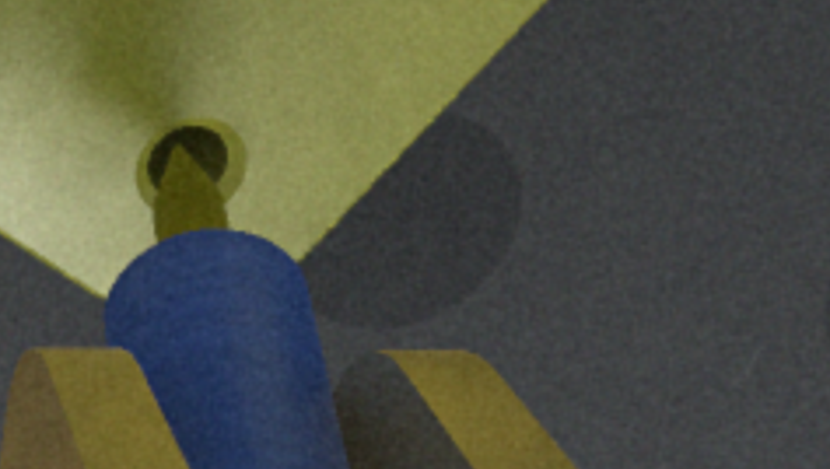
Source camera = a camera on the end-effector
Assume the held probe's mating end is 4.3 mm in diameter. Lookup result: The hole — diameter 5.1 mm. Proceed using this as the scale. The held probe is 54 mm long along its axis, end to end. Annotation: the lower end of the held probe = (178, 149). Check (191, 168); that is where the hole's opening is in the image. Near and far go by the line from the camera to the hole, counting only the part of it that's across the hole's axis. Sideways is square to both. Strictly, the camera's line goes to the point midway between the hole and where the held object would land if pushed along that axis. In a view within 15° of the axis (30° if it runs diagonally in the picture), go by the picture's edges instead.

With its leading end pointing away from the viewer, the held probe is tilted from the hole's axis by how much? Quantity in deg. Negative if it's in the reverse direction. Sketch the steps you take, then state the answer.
Leading end at (178, 149)
20 mm back along its center line: (211, 345)
If it were straight, that would be at (261, 294)
The difference has a component of 24.8 px away from the viewer
At about 15.23 px/mm, that's 24.8 / 15.23 = 1.6 mm
Its back end leans asin(1.6 / 20) = 5° that way, so its leading end points toward the viewer
Final answer: -5
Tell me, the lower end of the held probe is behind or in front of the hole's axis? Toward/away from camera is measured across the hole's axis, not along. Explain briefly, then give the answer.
Leading end at (178, 149), hole at (191, 168)
Gap along the axis ≈ 0.2 mm
Pushed straight in, it lands at (177, 148)
Its miss has a component of 24.6 px toward the viewer
Scale that way ≈ 13.93 px/mm
Offset = 24.6 / 13.93 = 1.8 mm
Final answer: in front
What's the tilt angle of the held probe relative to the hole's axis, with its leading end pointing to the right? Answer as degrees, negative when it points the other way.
+11
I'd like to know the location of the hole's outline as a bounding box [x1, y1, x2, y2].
[150, 131, 231, 205]
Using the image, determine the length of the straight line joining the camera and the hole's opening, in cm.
14.0 cm
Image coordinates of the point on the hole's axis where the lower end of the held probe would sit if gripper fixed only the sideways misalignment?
(191, 170)
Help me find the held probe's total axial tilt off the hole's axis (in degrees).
12°
